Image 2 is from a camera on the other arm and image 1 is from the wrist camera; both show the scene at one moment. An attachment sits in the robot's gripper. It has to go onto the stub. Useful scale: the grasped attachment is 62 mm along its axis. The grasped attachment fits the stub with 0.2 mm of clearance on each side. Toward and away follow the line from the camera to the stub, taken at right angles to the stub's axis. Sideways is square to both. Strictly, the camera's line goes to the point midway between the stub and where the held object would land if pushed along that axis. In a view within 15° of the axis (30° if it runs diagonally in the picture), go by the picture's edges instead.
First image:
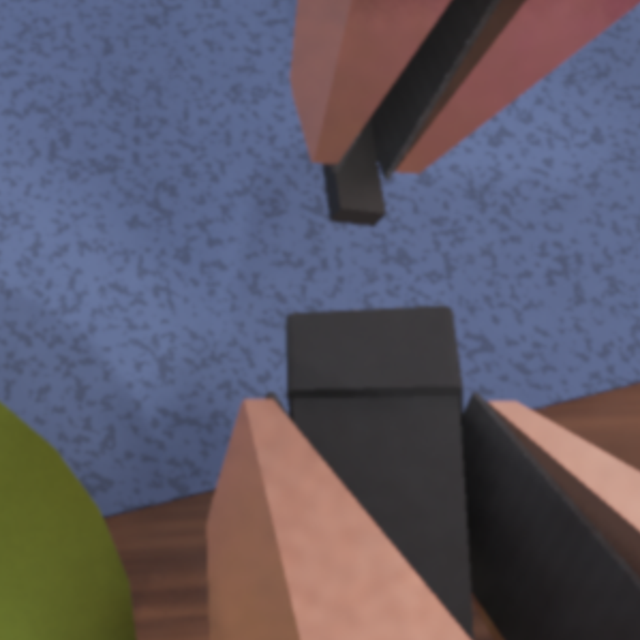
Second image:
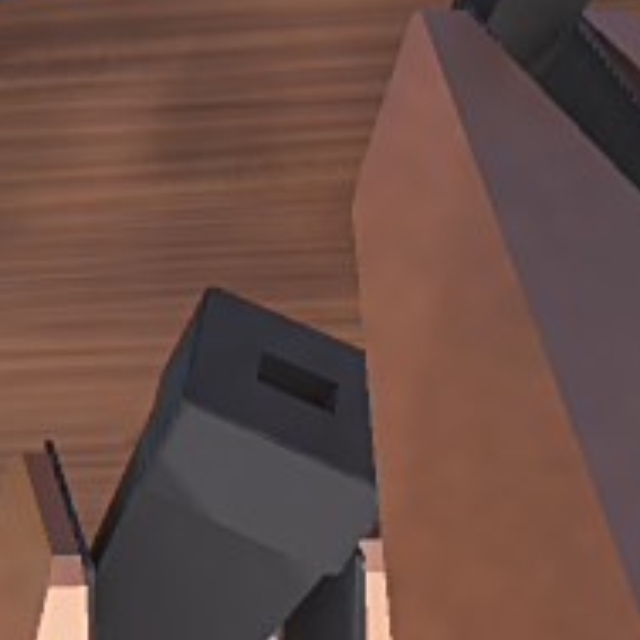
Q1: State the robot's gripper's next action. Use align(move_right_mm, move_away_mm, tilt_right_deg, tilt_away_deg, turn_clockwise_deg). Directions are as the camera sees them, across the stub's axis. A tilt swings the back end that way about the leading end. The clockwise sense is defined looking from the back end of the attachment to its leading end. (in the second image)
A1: align(0.2, 3.5, 1, 12, 27)
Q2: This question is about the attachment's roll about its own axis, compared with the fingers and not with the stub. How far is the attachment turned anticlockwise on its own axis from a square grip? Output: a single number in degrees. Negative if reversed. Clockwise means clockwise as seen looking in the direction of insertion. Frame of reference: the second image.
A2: +24
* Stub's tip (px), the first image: [357, 217]
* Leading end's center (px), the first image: [368, 346]
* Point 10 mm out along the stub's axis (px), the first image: [368, 286]
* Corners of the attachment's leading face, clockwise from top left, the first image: [284, 311], [452, 302], [451, 381], [294, 385]
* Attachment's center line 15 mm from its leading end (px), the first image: [376, 458]
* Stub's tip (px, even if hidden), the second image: [402, 207]
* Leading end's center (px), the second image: [297, 382]
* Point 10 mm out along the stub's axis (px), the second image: [357, 284]
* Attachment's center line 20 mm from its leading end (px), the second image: [207, 530]
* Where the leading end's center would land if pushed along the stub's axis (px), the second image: [381, 238]
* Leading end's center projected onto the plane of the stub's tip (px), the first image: [347, 203]
